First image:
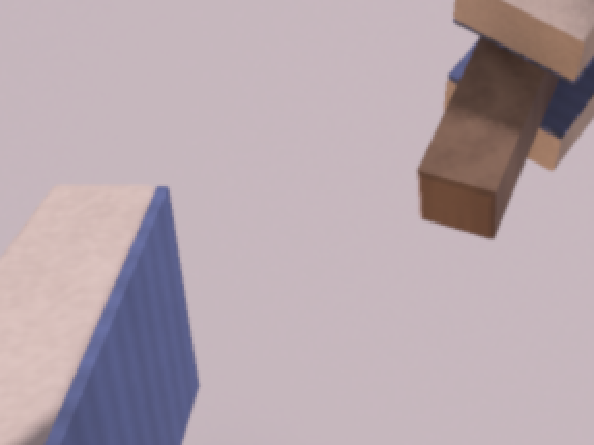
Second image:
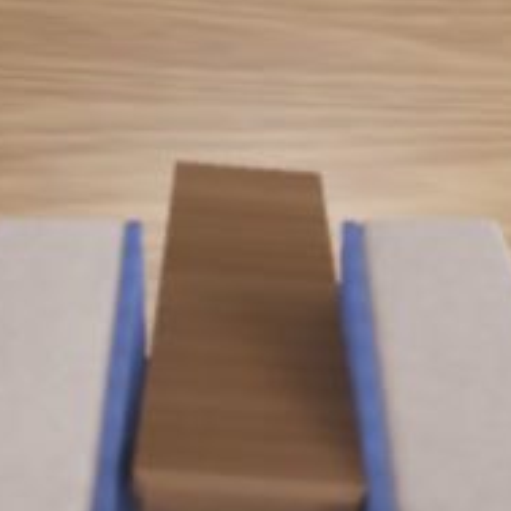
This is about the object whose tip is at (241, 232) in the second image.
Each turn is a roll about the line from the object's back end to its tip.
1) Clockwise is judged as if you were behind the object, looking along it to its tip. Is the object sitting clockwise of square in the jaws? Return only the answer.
yes
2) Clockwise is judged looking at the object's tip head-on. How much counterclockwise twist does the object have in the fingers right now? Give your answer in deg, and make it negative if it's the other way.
5
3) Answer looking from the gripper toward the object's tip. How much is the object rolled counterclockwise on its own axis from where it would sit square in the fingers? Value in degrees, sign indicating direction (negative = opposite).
-5
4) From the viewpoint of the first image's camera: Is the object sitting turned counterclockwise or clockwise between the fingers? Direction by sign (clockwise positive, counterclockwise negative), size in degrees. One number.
-5
